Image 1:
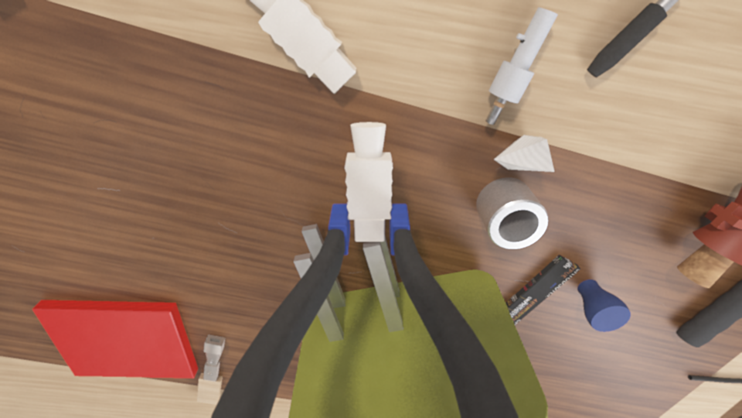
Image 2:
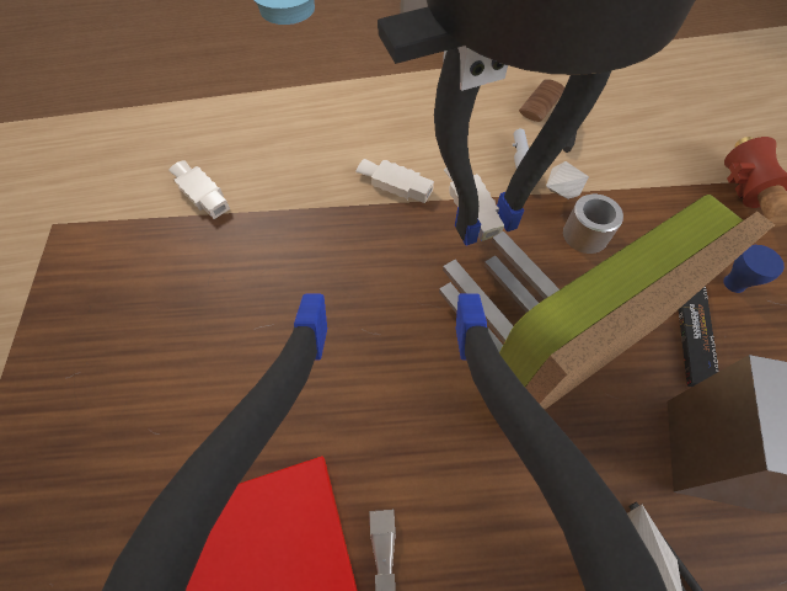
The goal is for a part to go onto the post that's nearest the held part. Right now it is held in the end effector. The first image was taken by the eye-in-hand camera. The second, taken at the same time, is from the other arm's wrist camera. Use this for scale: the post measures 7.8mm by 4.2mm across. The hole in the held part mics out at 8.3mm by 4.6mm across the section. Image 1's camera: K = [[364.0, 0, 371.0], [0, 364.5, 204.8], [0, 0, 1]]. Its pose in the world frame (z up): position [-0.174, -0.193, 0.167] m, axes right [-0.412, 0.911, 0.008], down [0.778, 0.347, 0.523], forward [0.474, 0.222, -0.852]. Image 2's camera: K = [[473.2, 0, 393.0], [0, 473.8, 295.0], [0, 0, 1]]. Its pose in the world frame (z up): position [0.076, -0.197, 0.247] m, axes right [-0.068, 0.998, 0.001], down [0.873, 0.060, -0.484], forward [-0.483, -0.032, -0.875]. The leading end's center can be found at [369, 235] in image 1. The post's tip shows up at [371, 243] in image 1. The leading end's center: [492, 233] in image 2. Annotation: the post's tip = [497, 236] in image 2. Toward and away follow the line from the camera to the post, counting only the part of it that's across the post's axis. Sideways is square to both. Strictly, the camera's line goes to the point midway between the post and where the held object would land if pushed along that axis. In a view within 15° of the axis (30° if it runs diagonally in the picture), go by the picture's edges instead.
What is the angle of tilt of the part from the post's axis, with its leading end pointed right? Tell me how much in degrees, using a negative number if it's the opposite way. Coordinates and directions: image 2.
-11

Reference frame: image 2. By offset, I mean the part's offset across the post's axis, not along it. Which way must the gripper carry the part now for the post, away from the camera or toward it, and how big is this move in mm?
Toward the camera, 1 mm.

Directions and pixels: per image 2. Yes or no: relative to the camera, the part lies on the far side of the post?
Yes
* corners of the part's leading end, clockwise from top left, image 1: [356, 229], [384, 229], [384, 241], [355, 241]
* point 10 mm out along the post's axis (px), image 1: [366, 226]
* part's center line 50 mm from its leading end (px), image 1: [368, 130]
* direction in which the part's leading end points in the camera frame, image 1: [0.01, 0.84, 0.54]
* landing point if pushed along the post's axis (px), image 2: [497, 238]
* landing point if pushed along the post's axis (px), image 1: [371, 241]

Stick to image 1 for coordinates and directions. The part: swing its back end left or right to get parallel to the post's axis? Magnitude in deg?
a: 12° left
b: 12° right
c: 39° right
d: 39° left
a

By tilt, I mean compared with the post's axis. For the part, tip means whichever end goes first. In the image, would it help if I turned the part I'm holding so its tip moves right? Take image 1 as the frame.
Yes
